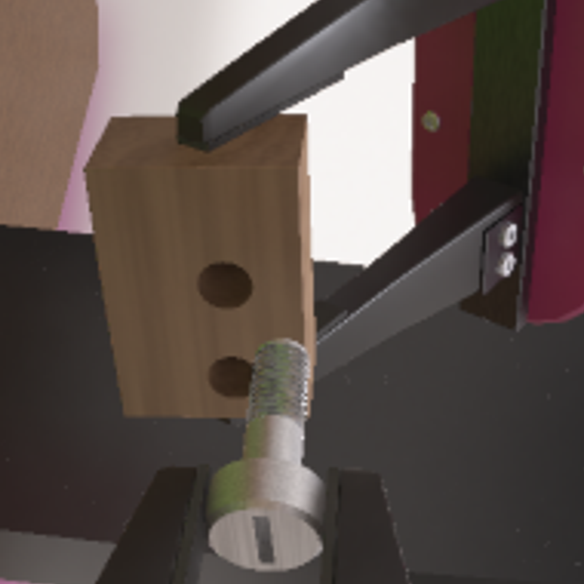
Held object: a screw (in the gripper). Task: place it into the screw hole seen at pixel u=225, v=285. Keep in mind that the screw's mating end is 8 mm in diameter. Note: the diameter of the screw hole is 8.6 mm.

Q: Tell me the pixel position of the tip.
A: [282, 357]

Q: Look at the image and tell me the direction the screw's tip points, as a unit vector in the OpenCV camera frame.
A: [0.01, -0.73, 0.68]

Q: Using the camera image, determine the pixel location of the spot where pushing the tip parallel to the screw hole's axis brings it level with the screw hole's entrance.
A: [290, 298]

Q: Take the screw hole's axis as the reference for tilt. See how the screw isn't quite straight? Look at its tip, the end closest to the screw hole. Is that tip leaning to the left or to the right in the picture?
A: Left

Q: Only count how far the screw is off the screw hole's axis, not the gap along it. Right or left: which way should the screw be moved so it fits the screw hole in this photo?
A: left

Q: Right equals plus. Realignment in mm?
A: -10 mm

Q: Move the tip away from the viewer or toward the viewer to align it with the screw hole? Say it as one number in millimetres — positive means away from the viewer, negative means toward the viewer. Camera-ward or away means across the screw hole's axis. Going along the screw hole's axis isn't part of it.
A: 0

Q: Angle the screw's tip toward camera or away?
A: away

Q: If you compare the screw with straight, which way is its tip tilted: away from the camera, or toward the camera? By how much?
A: Toward the camera, 9 degrees
